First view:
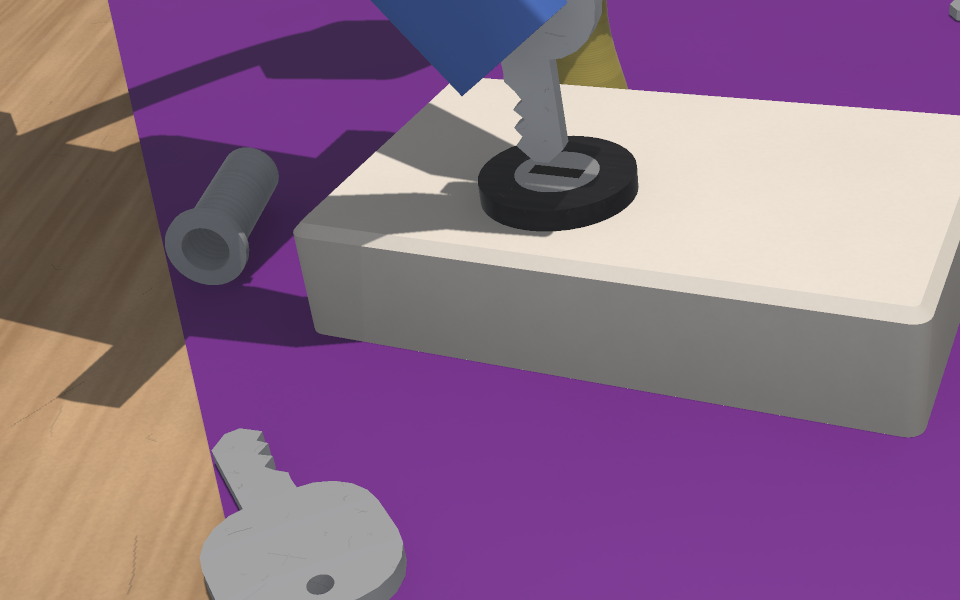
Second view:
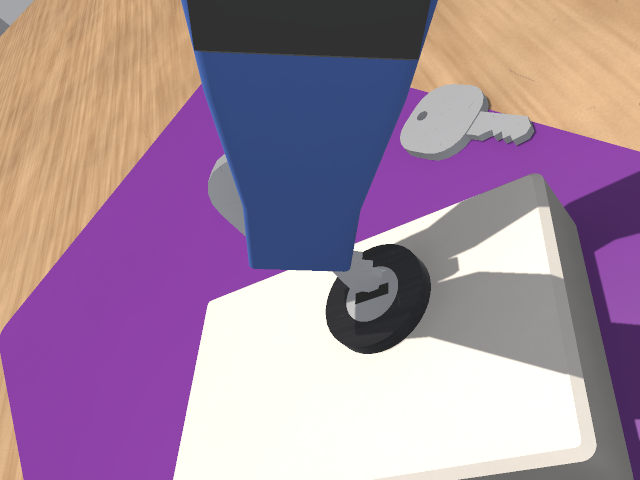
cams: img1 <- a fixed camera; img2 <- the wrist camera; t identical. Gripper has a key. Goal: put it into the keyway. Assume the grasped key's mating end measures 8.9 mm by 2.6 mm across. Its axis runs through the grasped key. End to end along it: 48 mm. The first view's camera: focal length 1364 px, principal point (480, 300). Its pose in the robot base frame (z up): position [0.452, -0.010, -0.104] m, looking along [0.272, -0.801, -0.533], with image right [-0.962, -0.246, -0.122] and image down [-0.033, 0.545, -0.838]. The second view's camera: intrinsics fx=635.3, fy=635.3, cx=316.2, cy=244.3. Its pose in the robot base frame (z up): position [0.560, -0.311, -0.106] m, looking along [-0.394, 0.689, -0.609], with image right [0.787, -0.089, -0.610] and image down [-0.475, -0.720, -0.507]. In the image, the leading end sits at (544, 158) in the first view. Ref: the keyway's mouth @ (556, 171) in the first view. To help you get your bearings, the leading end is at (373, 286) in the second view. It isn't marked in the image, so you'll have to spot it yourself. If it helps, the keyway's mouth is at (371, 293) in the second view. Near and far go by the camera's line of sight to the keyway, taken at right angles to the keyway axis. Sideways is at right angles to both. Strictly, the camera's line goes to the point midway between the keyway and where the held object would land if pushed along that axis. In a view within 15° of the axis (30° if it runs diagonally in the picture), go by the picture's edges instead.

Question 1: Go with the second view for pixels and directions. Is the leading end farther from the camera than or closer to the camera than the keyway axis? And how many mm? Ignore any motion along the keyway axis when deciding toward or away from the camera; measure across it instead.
closer, 1.4 mm

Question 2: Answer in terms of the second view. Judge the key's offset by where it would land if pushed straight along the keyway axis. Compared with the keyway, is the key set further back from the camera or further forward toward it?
Further forward

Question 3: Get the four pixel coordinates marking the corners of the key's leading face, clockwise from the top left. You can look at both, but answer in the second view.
(369, 283), (378, 280), (378, 288), (368, 292)

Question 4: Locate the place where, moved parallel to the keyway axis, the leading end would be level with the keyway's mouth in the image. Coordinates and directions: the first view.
(545, 170)

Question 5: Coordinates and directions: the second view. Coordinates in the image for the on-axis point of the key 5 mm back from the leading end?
(361, 274)

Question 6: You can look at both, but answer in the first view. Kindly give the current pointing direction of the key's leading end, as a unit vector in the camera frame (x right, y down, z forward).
[0.17, 0.78, 0.61]

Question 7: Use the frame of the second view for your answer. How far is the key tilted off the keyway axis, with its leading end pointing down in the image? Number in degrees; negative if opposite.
+4

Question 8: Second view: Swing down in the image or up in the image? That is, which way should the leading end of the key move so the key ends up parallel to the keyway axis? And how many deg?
up, 4 degrees

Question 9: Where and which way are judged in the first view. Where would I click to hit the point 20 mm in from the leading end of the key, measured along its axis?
(527, 56)

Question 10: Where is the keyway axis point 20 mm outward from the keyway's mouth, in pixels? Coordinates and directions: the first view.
(545, 64)

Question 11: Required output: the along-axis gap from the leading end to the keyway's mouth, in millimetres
2.4 mm

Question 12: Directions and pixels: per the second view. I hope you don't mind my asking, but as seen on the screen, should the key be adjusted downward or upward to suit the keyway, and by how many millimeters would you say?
Downward, 1.6 mm

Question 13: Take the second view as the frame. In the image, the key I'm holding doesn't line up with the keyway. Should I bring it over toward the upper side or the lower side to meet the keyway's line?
lower

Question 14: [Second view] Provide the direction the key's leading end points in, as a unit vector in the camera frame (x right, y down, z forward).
[0.60, 0.59, 0.54]

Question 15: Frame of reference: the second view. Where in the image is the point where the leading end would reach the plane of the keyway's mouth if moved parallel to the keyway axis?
(379, 290)

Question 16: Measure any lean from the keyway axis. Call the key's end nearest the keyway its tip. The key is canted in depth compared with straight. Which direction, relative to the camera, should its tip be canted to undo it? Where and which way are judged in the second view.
Away from the camera

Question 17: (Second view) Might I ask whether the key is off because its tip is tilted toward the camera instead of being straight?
Yes

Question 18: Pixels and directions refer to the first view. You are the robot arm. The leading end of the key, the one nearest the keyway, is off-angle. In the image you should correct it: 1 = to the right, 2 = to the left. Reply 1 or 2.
2

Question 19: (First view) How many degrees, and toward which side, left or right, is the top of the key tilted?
3 degrees, left
